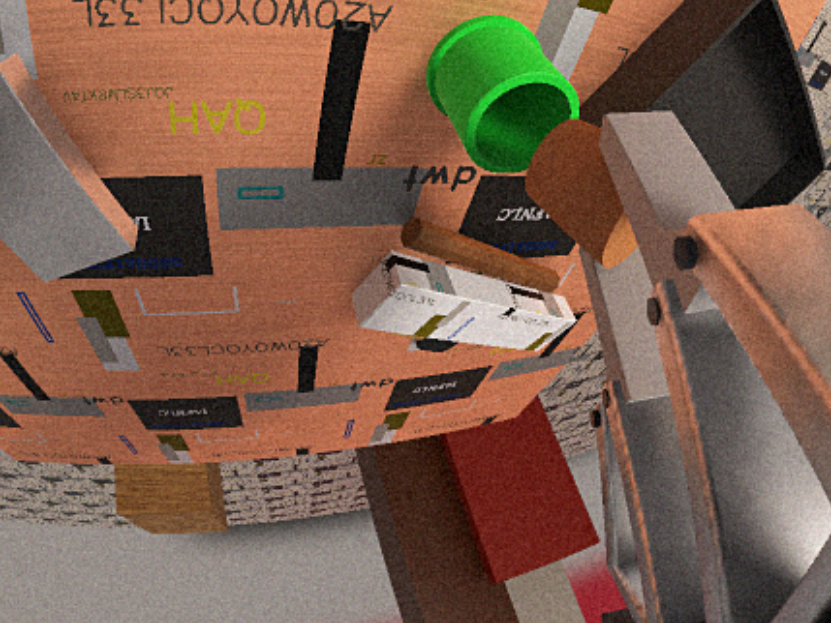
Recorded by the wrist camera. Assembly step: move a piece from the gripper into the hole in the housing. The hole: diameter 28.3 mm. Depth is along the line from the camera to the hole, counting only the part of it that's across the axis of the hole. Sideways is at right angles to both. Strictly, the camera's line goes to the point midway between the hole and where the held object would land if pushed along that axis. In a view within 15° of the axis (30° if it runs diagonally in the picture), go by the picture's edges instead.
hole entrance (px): (524, 127)
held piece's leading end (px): (557, 159)
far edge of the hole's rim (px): (544, 155)
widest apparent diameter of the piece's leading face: 92 px
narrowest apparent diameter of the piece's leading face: 43 px
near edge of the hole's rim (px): (501, 94)
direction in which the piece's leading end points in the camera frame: [-0.63, -0.55, 0.55]
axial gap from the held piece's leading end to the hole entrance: 12.9 mm
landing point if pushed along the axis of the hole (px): (536, 129)
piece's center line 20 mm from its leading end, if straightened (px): (594, 215)
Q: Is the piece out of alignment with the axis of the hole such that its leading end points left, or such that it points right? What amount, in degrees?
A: left, 20°
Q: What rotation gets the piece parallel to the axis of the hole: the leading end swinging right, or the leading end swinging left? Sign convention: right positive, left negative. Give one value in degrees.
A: 20
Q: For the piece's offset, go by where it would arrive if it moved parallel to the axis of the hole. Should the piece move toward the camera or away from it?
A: toward
